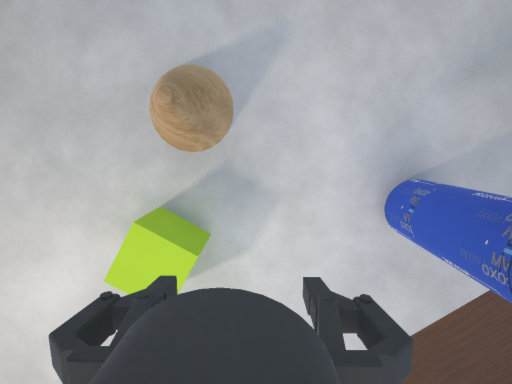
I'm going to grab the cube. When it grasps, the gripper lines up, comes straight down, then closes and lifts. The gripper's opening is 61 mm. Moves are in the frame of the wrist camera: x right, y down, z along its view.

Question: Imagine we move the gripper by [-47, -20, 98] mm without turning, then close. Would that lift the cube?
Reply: No

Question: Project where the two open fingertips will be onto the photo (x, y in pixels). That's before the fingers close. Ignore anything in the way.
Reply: [156, 221] and [227, 222]

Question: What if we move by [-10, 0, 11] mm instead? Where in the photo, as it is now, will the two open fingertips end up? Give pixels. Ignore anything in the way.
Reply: [163, 278] and [279, 279]

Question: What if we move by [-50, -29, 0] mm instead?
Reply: [73, 226] and [198, 227]

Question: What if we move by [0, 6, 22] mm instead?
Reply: [188, 282] and [296, 283]

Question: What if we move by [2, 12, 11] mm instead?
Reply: [187, 301] and [303, 303]

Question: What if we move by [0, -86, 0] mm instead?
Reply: [177, 108] and [302, 108]

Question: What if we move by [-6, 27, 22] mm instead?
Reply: [178, 320] and [286, 321]

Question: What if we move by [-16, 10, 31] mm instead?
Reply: [165, 283] and [267, 284]

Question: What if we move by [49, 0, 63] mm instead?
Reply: [270, 254] and [355, 255]
